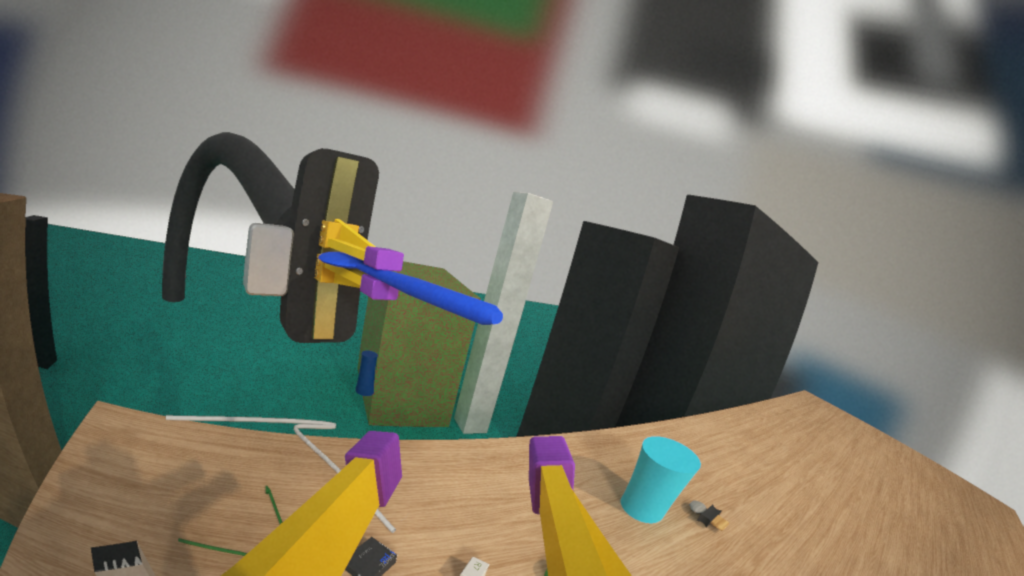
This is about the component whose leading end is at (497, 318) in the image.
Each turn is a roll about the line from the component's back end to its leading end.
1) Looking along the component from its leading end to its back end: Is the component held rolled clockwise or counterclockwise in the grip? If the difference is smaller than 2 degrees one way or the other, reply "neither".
Counterclockwise

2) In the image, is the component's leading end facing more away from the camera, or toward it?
Toward
